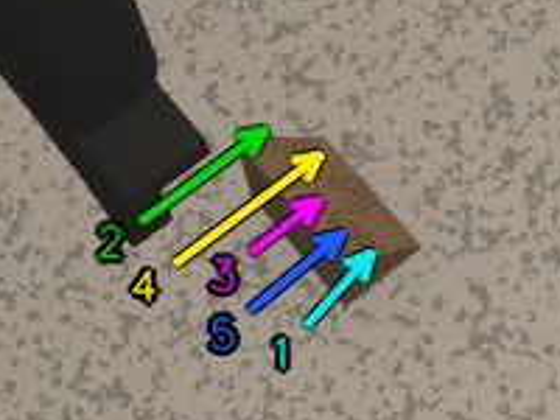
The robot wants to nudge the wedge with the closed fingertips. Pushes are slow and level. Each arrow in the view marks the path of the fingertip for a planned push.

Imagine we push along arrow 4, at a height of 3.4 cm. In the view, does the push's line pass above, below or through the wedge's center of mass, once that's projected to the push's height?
Above it

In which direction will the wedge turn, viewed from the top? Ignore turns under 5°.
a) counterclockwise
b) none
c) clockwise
c
